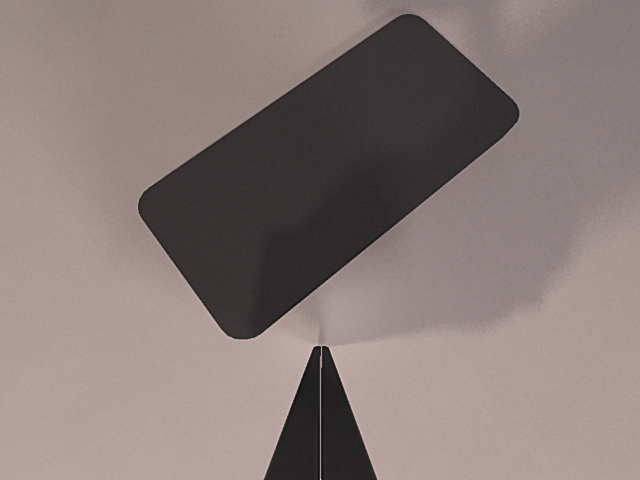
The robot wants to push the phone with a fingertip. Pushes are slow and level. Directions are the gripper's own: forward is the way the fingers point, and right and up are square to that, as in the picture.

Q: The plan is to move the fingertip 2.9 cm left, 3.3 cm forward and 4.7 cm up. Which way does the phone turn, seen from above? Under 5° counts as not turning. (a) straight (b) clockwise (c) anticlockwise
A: b

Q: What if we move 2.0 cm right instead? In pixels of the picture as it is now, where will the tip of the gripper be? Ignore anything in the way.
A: (373, 351)

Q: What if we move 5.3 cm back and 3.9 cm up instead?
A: (321, 359)
